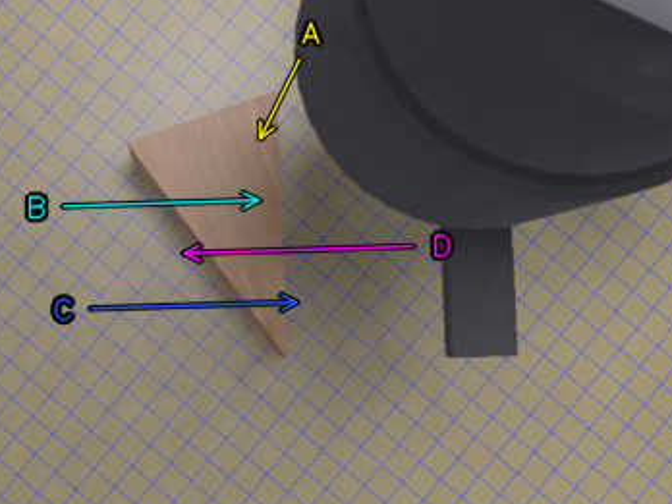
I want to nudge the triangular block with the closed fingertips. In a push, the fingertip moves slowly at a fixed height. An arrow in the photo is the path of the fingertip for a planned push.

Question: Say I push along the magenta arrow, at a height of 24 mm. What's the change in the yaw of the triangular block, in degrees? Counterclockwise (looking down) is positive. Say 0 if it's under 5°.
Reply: -54

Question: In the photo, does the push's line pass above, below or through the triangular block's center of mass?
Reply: Below it

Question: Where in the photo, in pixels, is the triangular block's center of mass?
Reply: (227, 201)

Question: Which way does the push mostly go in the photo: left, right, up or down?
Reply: left
